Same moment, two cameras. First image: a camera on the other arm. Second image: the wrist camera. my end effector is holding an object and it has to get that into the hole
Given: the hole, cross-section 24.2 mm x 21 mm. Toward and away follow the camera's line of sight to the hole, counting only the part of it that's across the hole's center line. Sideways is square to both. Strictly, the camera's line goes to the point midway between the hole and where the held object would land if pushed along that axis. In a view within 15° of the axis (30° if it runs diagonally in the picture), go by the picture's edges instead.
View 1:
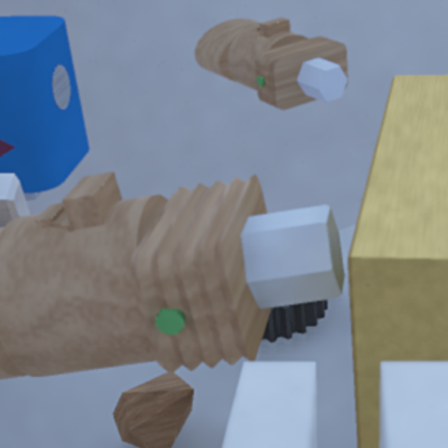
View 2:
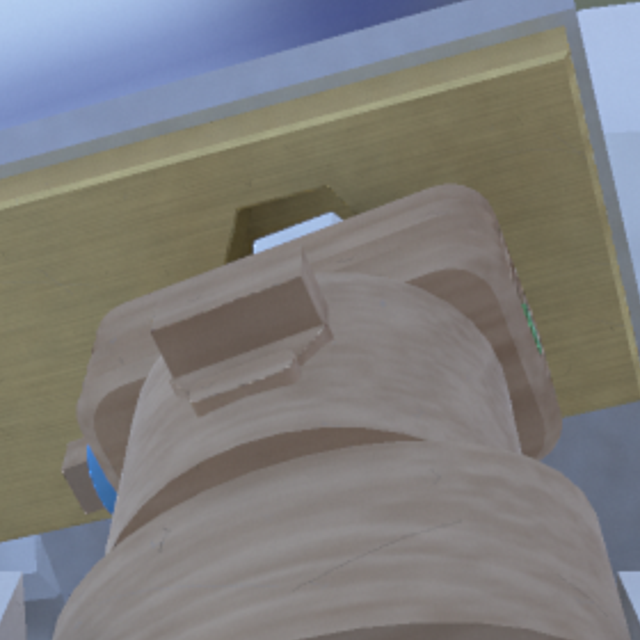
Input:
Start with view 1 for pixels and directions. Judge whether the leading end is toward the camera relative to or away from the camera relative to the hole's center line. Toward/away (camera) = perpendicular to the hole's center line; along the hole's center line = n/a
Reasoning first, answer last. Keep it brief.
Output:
View 1: leading end at (335, 250), hole at (373, 245)
View 2: leading end at (319, 284), hole at (304, 274)
Let g be the gap along the axis, d the offset away from view 1's camera, and s the offset downward in view 1
s ≈ 1.4 mm
In view 1 it looks 8.1 mm out along the axis: 0.99 g - 0.11 d = 8.1
In view 2 it looks 0.5 mm out along the axis: 0.31 g + 0.88 d + 0.37 s = 0.5
Solving: g = 7.9 mm, d = -2.8 mm
=> toward

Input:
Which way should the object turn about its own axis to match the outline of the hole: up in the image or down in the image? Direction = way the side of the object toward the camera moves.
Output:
down
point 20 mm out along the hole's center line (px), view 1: (284, 243)
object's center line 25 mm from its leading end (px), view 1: (226, 266)
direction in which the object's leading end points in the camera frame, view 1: [0.98, -0.14, -0.14]
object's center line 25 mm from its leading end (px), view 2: (319, 373)
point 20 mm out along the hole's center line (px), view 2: (284, 320)
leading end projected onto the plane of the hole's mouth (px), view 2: (326, 267)
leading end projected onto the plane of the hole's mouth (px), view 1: (371, 251)
